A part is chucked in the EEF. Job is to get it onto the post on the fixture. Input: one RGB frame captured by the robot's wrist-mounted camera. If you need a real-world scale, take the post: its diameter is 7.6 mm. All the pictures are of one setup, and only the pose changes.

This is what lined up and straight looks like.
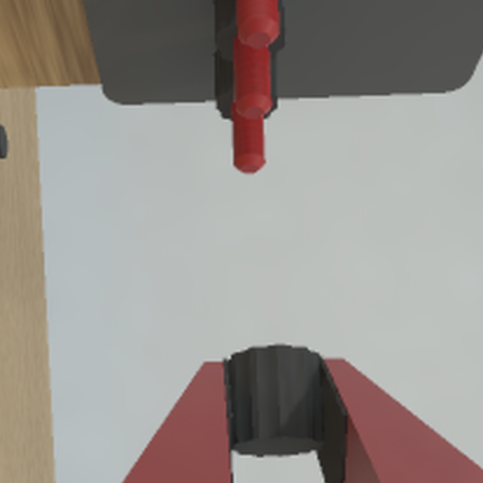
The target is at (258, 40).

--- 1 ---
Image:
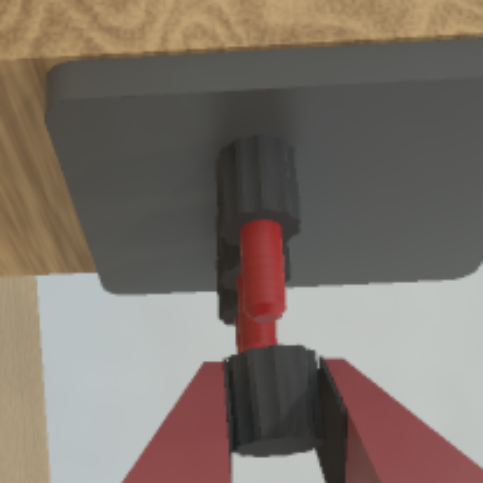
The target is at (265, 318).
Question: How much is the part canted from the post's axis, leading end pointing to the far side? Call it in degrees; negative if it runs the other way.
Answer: 0
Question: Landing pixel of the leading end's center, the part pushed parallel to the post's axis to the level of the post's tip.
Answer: (265, 299)
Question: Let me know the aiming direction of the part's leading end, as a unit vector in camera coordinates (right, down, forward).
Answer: [-0.08, -0.97, 0.24]
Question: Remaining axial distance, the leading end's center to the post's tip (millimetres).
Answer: 10.7 mm

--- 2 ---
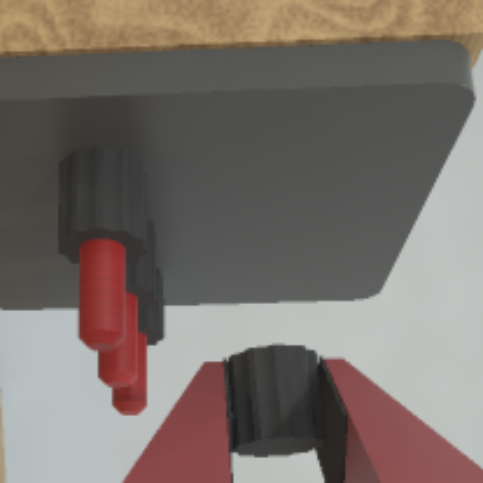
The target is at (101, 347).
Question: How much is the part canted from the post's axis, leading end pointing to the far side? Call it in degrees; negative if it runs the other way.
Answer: 0
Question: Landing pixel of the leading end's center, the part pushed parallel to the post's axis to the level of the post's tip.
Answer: (270, 346)
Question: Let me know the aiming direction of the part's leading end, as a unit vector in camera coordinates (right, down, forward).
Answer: [-0.07, -0.97, 0.24]
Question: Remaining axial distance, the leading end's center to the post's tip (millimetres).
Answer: 2.3 mm

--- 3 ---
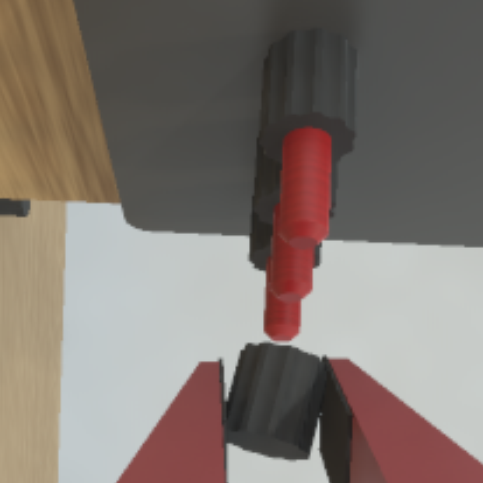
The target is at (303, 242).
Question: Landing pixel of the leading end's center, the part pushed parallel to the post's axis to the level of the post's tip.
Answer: (289, 277)
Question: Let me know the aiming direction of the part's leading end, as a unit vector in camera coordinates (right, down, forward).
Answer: [0.27, -0.94, 0.22]
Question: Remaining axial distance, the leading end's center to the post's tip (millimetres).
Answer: 14.8 mm

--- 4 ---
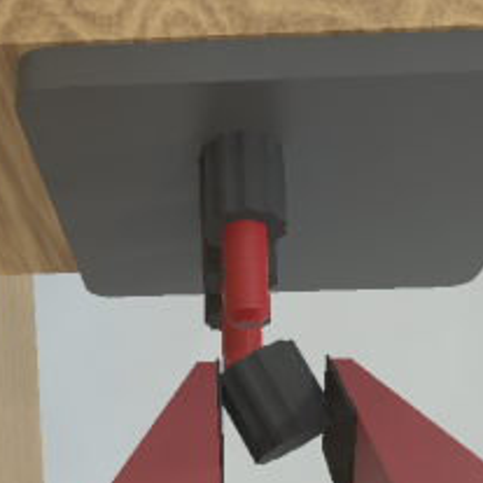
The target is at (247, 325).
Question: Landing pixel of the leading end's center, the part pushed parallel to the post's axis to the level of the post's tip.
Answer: (251, 322)
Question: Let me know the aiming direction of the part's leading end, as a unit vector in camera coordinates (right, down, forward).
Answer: [-0.47, -0.86, 0.22]
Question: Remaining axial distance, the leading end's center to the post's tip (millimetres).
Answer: 7.4 mm

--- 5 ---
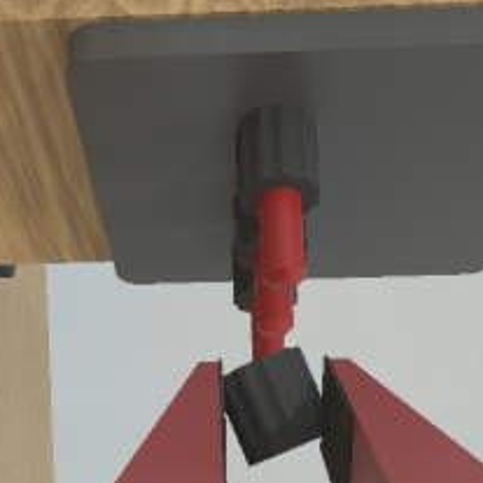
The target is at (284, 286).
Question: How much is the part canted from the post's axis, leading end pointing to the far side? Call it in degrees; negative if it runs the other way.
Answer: -14
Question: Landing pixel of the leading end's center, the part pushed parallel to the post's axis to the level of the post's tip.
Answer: (252, 272)
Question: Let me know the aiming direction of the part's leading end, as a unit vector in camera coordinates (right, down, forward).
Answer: [-0.39, -0.92, 0.09]
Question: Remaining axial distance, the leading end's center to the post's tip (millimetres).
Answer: 16.8 mm

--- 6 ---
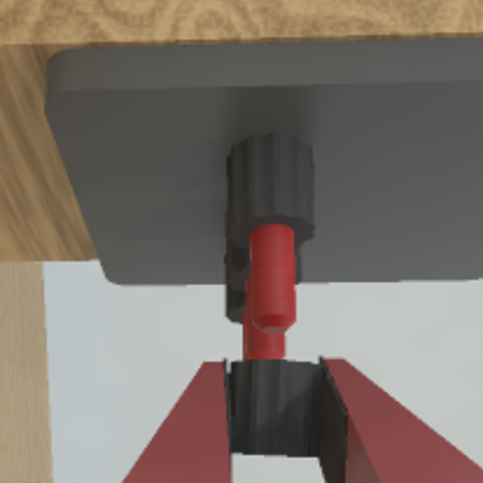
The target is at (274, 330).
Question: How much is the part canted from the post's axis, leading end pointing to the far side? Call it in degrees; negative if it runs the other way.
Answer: -10
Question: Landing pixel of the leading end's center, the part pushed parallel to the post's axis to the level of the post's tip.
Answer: (275, 323)
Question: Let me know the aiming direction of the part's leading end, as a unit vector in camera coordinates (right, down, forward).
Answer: [0.05, -1.00, 0.02]
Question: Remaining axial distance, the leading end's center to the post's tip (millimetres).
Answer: 7.0 mm

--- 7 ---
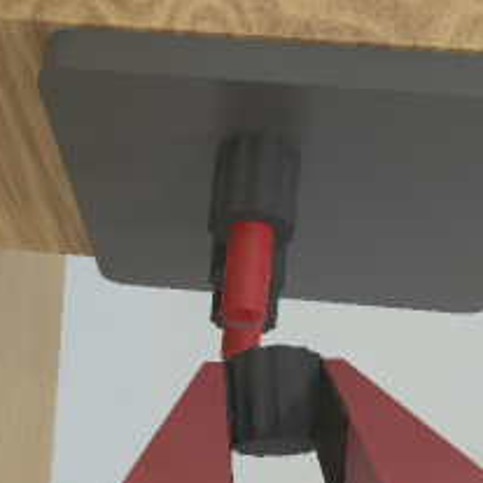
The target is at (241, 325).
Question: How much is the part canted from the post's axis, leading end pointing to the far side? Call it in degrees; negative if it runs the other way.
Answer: 0
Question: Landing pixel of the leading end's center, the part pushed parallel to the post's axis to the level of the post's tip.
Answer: (276, 324)
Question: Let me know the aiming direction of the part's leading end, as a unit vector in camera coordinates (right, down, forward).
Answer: [-0.02, -0.97, 0.24]
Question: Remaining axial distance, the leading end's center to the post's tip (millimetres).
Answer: 6.2 mm
